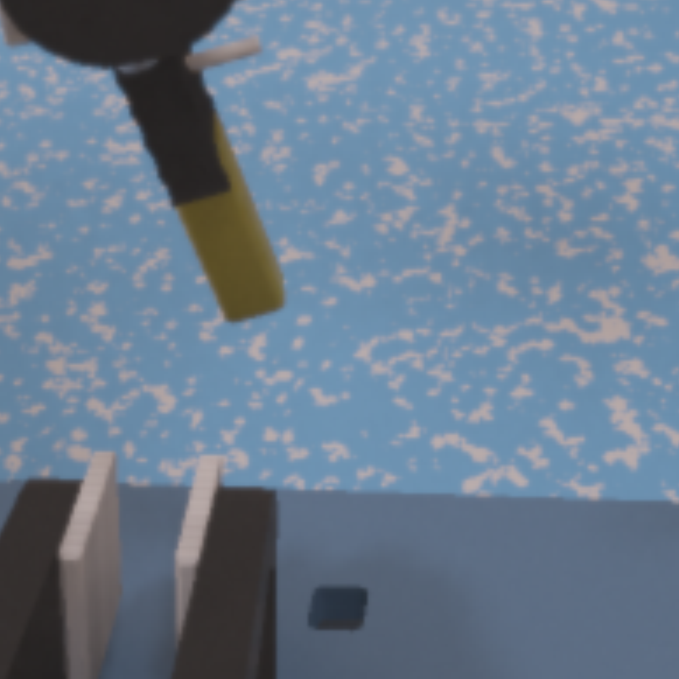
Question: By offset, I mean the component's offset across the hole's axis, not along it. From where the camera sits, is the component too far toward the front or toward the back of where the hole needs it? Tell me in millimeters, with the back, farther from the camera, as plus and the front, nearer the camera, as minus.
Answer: +1 mm

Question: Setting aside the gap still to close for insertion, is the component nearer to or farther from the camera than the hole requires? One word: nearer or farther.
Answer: farther

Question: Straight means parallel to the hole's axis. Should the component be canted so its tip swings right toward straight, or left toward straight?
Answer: Left

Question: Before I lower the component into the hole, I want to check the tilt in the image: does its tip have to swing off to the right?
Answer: No

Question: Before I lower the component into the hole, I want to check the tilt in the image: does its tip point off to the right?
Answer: Yes

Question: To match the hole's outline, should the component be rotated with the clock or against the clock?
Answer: with

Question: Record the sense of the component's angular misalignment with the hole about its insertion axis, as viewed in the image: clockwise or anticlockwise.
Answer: anticlockwise

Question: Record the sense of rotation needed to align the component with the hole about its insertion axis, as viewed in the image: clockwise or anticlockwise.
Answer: clockwise

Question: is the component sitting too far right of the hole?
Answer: no

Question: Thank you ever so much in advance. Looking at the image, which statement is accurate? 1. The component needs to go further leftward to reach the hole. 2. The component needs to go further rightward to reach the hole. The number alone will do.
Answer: 2

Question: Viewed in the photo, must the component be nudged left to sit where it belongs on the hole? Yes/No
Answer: No

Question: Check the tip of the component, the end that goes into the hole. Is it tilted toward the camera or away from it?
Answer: Away from it
